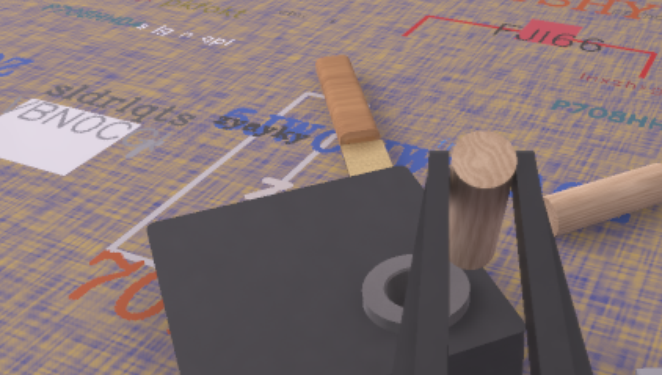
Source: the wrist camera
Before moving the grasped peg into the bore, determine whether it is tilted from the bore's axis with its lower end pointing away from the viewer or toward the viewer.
Away
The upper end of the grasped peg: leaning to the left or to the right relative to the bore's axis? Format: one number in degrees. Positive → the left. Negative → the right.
-2.3
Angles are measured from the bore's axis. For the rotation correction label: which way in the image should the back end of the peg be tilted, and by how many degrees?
Left, 2.3°
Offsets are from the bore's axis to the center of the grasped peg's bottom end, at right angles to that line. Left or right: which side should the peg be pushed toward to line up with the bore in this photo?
left
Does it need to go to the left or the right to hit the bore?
left
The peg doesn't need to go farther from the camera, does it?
No, it doesn't.
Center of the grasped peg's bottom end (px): (469, 244)
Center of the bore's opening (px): (416, 287)
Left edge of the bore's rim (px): (386, 287)
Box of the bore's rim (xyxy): [386, 268, 446, 307]
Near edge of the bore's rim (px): (415, 307)
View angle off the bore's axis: 49.9 degrees
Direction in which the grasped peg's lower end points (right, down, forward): [-0.05, 0.48, 0.88]
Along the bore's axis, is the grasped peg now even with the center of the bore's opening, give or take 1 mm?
No
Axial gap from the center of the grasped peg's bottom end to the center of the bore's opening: 10.3 mm
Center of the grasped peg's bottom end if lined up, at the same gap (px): (415, 257)
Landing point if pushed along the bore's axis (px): (469, 274)
